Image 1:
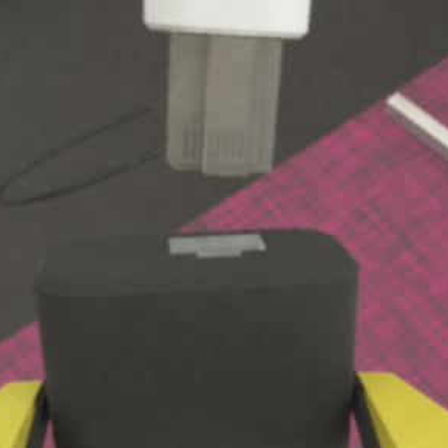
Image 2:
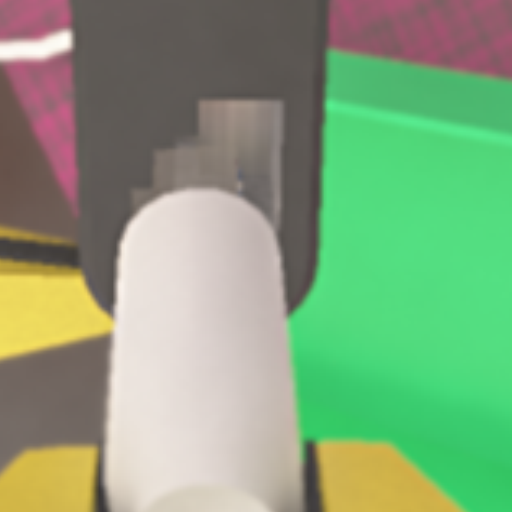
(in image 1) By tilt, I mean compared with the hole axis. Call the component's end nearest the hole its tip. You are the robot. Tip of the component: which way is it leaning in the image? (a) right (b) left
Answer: b

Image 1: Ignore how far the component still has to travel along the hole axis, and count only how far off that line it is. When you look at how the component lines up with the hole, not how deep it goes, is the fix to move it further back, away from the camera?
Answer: Yes

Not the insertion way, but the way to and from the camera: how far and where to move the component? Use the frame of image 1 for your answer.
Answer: 3.5 mm farther from the camera
